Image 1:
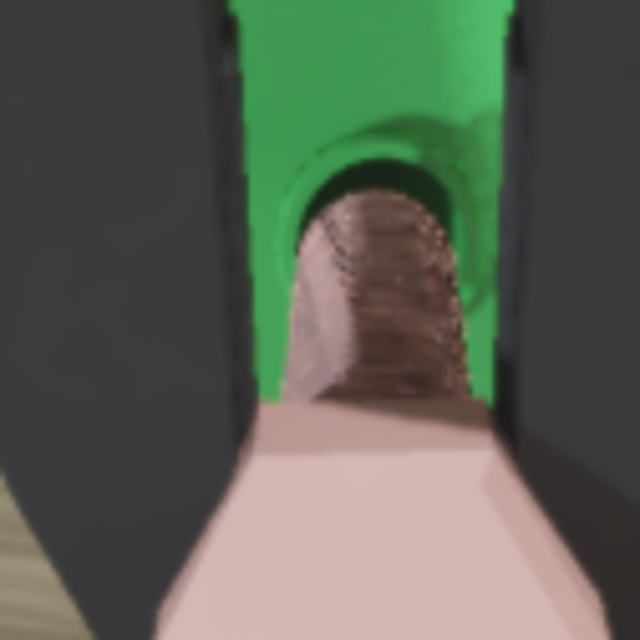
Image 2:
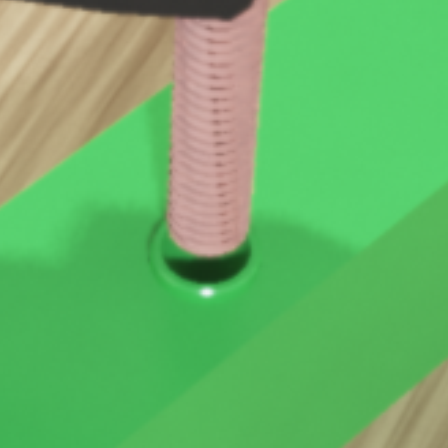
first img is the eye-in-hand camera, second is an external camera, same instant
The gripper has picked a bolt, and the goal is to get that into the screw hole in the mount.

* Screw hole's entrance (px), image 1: (381, 249)
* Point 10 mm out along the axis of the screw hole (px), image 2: (210, 194)
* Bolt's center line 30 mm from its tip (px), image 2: (218, 62)
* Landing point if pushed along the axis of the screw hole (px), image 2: (205, 253)
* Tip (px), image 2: (207, 224)
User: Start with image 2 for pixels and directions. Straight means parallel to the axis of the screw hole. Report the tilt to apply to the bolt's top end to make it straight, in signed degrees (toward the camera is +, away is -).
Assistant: -4°
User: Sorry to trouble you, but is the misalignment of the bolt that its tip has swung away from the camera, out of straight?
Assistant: Yes
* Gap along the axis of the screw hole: 5.5 mm
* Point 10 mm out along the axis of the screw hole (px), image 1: (394, 285)
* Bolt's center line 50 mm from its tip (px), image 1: (379, 532)
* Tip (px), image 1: (376, 272)
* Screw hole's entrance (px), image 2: (205, 248)
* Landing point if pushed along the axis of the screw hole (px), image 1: (370, 252)
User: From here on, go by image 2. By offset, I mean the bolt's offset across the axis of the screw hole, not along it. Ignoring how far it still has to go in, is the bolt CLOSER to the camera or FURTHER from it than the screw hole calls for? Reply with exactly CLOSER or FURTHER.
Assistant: CLOSER
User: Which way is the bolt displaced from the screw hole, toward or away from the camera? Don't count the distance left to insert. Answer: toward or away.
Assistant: toward
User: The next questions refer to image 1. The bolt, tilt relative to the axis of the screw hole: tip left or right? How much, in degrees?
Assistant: Right, 4 degrees
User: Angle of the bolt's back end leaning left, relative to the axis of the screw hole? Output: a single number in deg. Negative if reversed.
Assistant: 4
